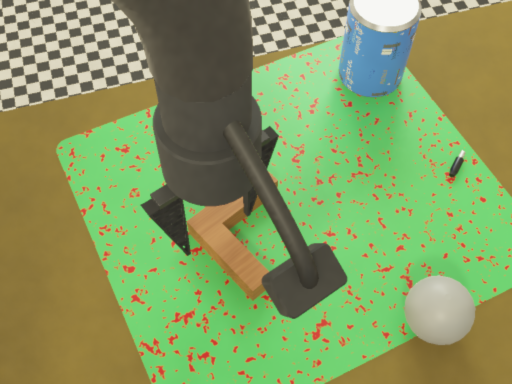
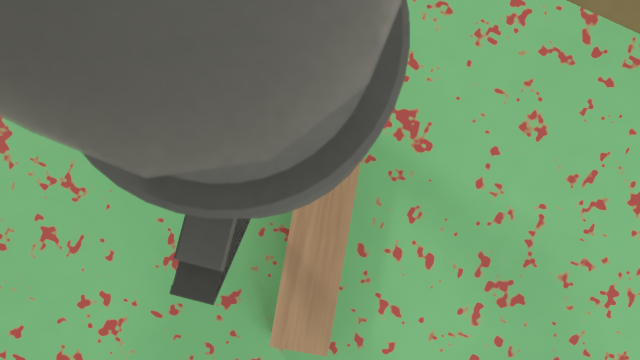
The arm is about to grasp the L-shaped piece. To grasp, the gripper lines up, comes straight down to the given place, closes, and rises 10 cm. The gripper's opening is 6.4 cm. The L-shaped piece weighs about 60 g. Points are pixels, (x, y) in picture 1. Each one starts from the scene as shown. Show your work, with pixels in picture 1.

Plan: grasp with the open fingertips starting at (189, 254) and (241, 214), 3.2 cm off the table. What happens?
Way in: clear.
Between the pads: nothing. They close 0.7 cm short of it.
Answer: The fingers miss it, and close on air.

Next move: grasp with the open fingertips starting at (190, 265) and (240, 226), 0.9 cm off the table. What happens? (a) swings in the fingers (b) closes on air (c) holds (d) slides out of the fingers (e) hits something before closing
Way in: clear.
The fingers overlap it by 1.5 cm from their tips.
Width at the pads: 2.4 cm
Once gripped, the pads press on it head-on.
Weight: about 60 g
Center of mass: (235, 229), 2.1 cm horizontally from the middle of where it's gripped
The pads can hold that.
Answer: c

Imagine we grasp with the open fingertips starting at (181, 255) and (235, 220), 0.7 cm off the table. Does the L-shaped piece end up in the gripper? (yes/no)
Way in: a finger hits the L-shaped piece at (238, 210).
Answer: no

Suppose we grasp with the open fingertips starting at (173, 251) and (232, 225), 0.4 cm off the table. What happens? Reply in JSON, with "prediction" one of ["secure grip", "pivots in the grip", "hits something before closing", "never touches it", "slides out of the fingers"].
Way in: a finger hits the L-shaped piece at (234, 213).
Answer: {"prediction": "hits something before closing"}
